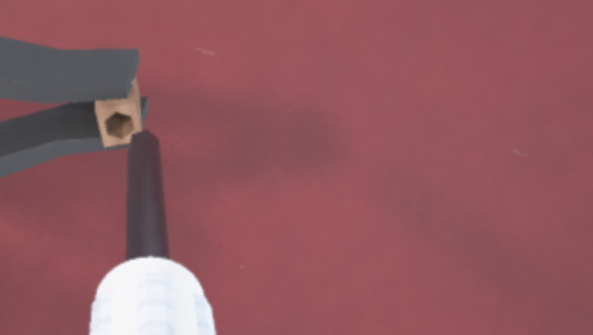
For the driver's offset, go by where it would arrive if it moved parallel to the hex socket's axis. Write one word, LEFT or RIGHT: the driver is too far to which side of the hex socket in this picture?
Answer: RIGHT

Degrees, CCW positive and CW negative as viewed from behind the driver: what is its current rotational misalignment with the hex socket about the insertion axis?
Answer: -21°

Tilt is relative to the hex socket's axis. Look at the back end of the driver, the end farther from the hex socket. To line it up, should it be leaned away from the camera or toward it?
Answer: Away

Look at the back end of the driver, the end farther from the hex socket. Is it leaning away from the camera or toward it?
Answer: Toward it

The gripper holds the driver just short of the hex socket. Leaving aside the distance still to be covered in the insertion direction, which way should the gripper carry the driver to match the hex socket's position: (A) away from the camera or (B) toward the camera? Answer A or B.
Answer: A

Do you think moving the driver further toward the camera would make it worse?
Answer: Yes
